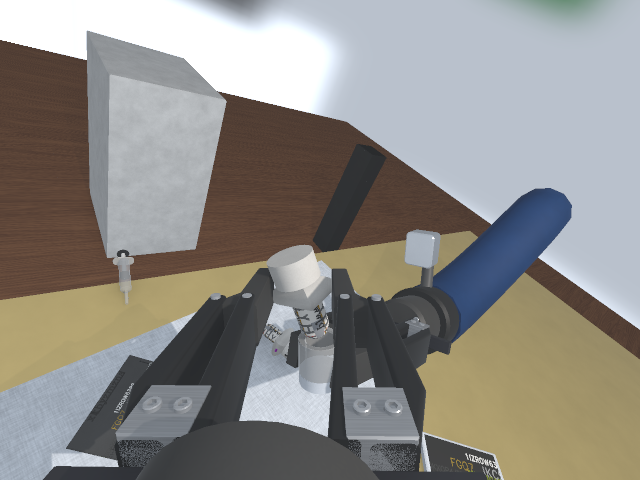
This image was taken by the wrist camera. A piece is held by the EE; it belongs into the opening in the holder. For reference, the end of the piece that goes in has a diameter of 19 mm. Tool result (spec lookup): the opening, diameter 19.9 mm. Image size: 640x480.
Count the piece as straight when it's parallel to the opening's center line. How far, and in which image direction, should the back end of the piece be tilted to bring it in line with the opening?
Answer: 17° to the right

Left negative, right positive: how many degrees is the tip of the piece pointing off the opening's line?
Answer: 17°

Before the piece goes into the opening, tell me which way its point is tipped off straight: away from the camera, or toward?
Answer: Away

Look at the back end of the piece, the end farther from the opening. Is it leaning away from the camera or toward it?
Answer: Toward it

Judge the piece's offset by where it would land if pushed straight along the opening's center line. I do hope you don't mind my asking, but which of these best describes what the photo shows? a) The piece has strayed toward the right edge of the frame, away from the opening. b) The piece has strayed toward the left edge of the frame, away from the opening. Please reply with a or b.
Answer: b
